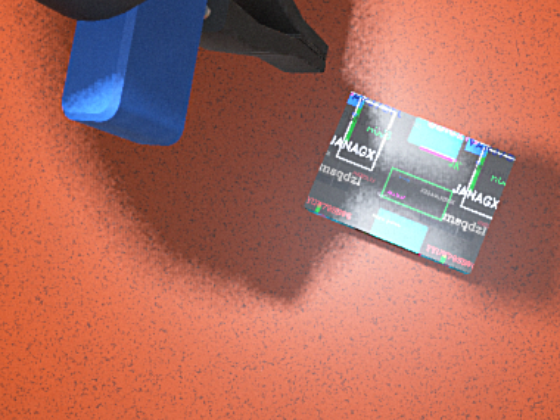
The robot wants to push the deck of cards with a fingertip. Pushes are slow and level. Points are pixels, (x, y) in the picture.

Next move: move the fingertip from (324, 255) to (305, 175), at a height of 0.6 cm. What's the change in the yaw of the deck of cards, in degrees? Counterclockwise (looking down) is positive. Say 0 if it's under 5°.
-23
